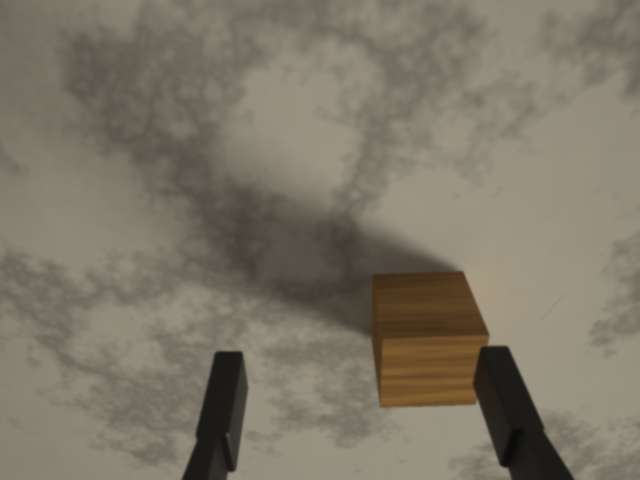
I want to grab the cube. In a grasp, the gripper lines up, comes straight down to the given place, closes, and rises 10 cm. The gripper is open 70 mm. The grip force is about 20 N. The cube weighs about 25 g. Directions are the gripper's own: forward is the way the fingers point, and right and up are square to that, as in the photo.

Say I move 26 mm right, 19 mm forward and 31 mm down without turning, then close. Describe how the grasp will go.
It's held firmly, and lifts cleanly.

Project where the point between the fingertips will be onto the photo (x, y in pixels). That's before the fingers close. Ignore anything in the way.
(425, 385)
